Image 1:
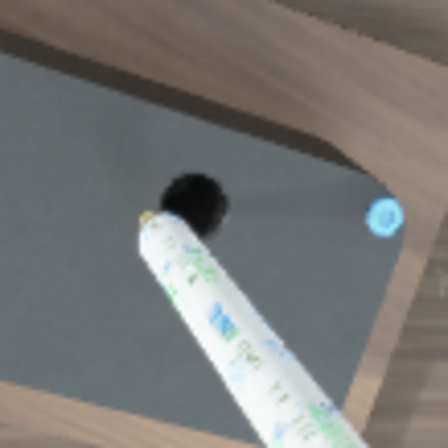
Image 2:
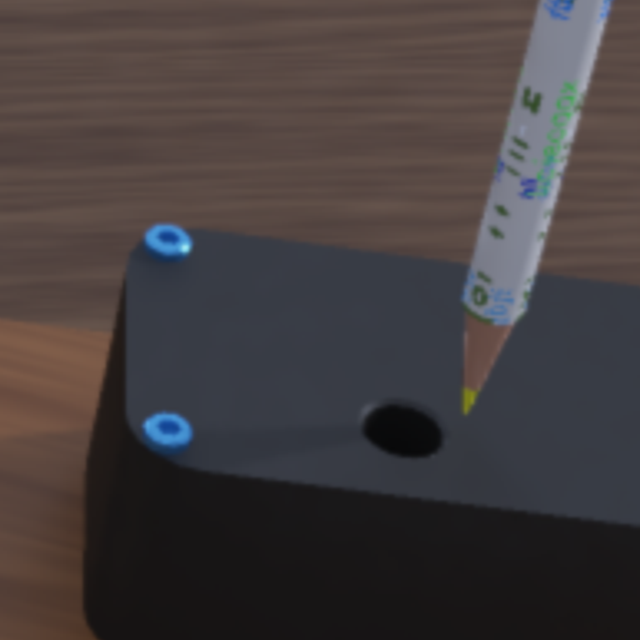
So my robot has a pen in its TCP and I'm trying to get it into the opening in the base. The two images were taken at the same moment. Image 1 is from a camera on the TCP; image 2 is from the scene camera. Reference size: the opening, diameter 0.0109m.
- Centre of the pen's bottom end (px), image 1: [145, 213]
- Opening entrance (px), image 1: [195, 207]
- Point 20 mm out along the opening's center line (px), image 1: [216, 237]
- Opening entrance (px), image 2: [403, 428]
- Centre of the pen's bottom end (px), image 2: [464, 410]
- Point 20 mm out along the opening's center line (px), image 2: [438, 308]
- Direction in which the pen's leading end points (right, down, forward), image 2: [-0.09, 0.66, 0.74]
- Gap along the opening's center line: 2 mm
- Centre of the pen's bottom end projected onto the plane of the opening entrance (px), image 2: [461, 420]
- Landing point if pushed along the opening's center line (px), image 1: [144, 211]
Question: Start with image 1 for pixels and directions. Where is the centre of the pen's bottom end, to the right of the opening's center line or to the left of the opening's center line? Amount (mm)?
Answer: 9 mm left
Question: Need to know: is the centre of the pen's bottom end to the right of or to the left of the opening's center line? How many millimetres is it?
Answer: 9 mm left
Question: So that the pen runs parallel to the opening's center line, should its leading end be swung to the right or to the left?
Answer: Right
